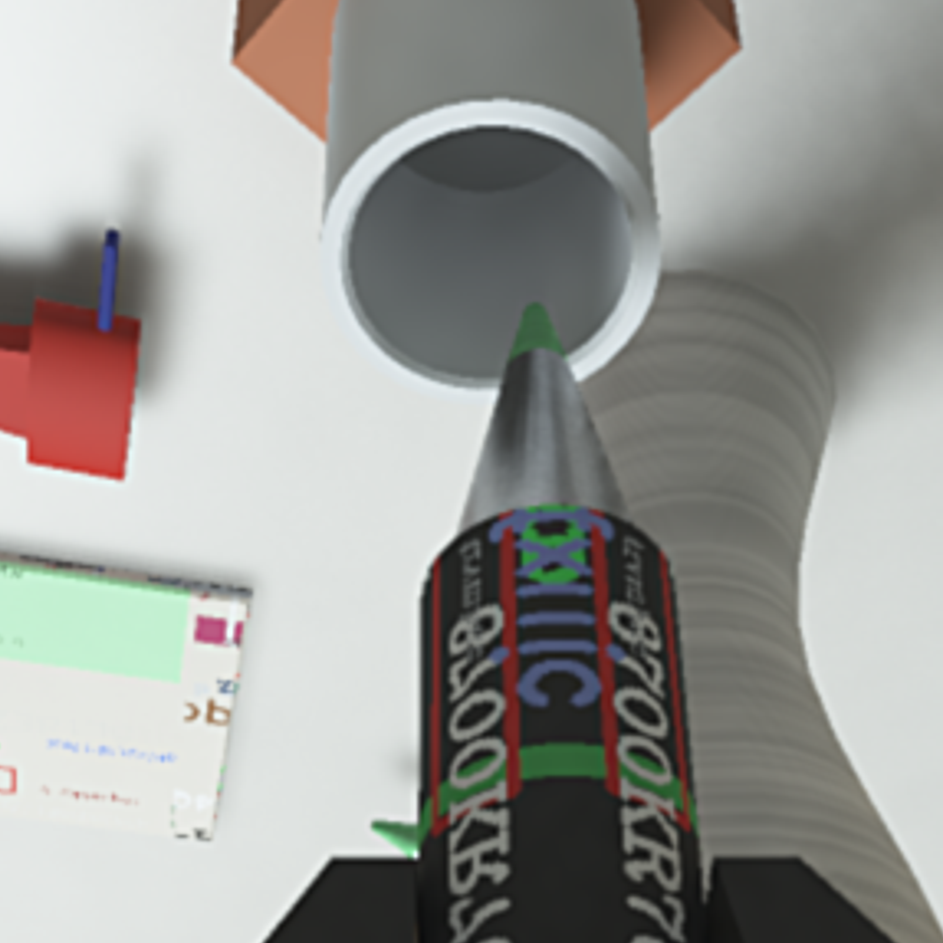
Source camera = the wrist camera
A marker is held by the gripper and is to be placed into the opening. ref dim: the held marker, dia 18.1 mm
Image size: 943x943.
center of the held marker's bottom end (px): [535, 312]
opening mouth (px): [490, 266]
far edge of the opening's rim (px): [495, 383]
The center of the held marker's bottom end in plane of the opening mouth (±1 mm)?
yes
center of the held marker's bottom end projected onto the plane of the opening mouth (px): [534, 311]
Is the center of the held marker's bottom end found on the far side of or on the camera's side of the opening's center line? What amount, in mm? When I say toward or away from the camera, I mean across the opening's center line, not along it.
4 mm to the far side
